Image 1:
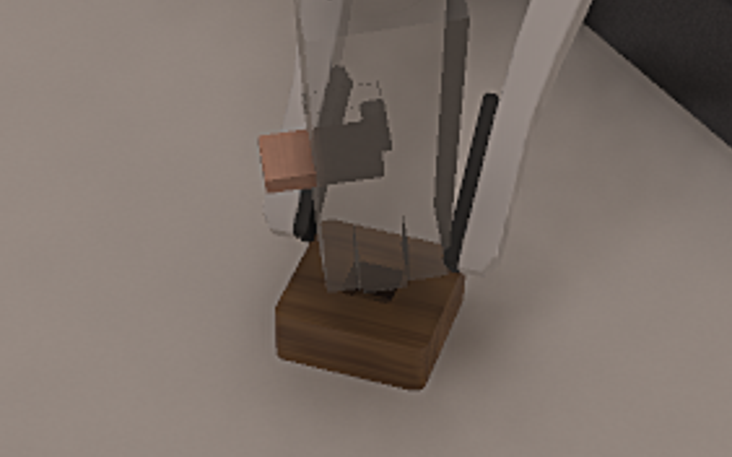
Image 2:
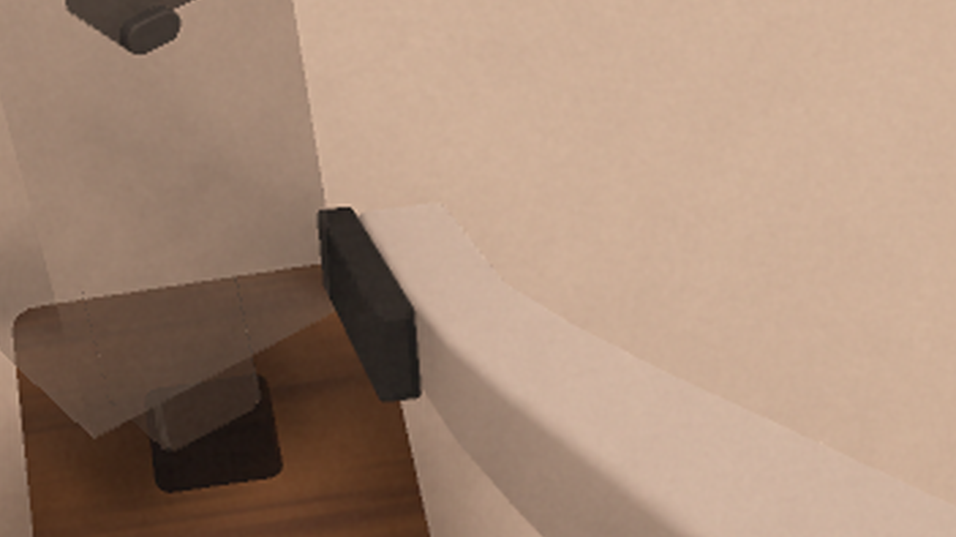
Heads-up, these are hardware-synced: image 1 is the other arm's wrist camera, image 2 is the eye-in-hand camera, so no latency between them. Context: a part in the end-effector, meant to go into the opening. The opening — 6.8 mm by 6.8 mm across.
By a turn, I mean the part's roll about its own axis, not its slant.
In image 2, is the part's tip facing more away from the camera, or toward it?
Away
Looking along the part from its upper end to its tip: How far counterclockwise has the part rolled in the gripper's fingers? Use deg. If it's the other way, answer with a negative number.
26
